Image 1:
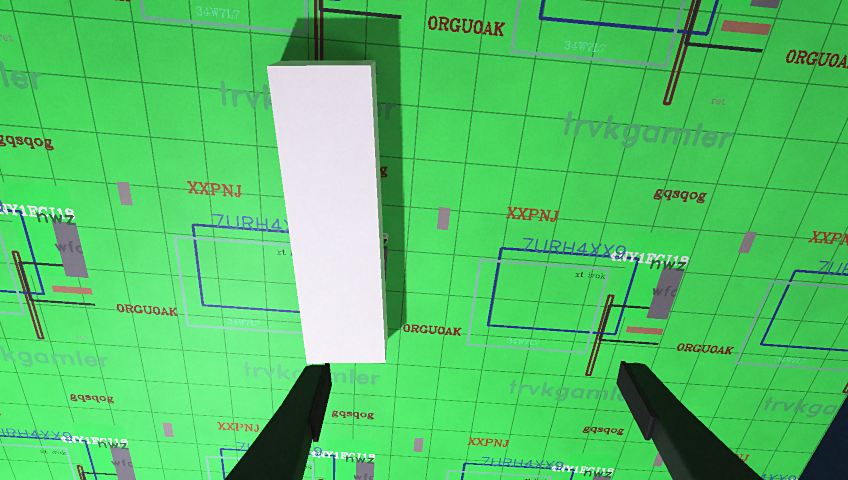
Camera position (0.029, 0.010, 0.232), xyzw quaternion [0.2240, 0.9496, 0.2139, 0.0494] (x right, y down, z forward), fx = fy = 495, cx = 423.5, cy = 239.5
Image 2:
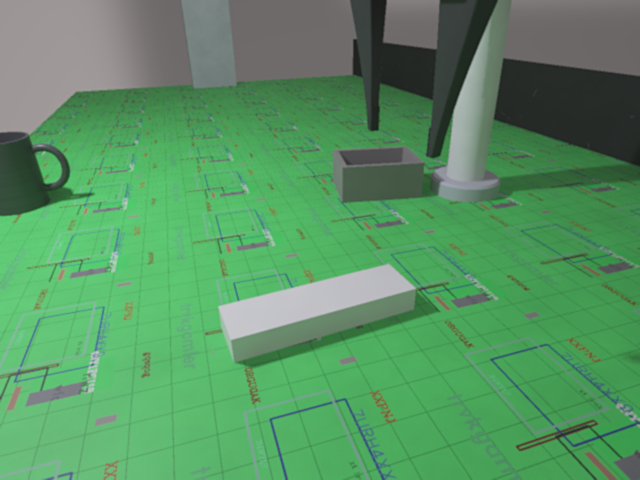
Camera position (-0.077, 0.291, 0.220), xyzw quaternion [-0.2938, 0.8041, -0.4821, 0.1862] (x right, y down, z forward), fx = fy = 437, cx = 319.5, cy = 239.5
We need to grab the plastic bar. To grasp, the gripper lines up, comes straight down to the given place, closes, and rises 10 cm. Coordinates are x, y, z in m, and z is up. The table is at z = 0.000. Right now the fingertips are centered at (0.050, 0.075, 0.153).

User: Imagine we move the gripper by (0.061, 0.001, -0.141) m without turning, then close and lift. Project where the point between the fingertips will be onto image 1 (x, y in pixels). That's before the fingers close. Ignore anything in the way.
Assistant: (333, 223)

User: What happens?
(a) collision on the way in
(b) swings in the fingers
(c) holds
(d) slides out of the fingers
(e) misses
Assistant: c

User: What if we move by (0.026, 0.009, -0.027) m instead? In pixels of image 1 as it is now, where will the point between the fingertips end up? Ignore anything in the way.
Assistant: (389, 364)

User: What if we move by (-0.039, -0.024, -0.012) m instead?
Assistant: (606, 170)
